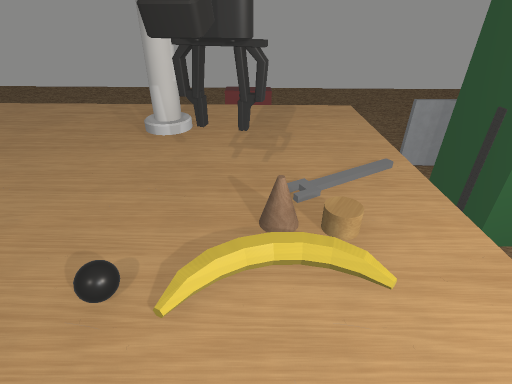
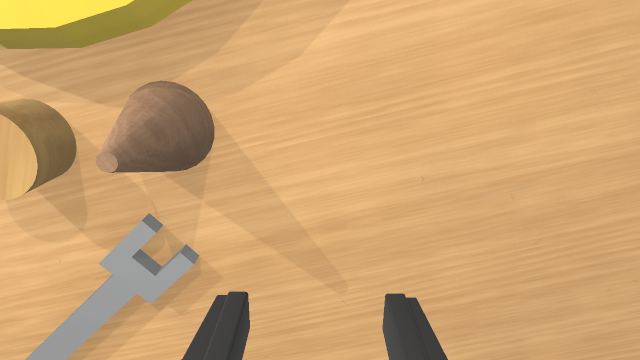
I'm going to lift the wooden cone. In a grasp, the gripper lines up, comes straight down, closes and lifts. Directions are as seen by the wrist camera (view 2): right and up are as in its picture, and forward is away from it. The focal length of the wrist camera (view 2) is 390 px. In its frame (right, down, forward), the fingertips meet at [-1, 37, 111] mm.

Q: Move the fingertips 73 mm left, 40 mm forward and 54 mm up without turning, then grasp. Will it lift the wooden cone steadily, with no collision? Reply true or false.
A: true
